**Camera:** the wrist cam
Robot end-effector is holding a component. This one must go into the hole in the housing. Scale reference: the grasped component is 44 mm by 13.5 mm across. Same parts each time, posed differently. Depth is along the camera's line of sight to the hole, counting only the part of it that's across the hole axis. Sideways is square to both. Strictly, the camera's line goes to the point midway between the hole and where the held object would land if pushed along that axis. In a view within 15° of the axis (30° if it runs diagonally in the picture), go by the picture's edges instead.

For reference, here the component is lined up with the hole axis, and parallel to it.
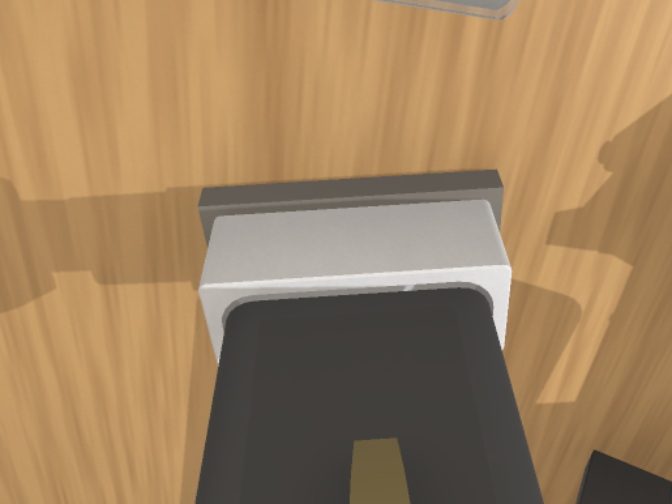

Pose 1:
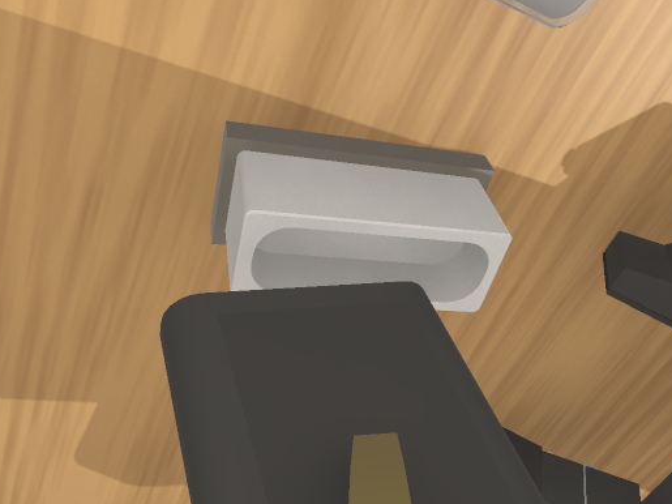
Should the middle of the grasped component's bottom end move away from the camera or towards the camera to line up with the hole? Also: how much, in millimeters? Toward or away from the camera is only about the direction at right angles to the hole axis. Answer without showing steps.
away, 7 mm
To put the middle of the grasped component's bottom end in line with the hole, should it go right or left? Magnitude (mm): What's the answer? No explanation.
right, 14 mm
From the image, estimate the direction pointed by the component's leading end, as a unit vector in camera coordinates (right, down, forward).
[-0.34, -0.66, 0.67]

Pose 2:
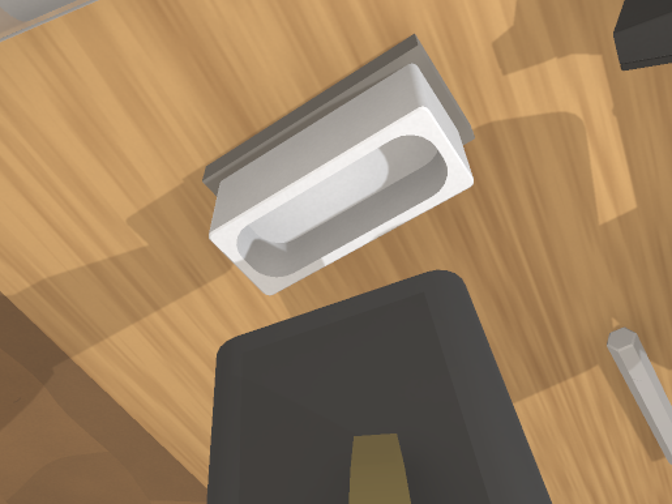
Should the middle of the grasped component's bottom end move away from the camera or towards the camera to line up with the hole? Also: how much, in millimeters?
towards, 6 mm
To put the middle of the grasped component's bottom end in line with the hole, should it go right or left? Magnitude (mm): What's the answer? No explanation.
0 mm
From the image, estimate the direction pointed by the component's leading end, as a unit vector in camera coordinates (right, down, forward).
[-0.14, -0.59, 0.80]

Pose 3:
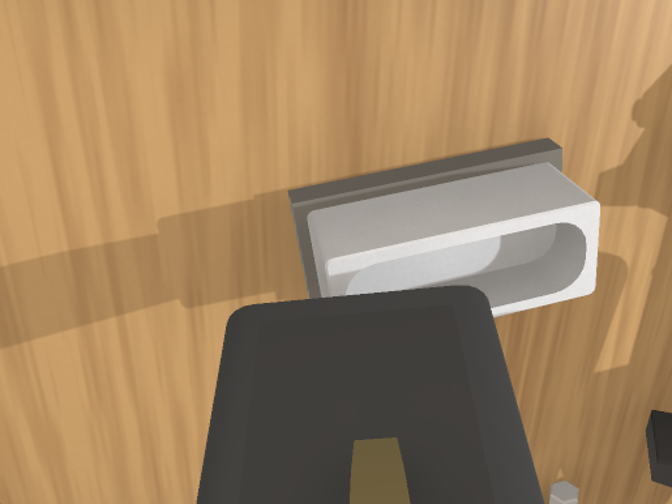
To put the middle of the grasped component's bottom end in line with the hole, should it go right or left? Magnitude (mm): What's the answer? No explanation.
right, 21 mm
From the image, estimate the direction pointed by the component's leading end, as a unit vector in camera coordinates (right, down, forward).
[-0.05, -0.62, 0.78]
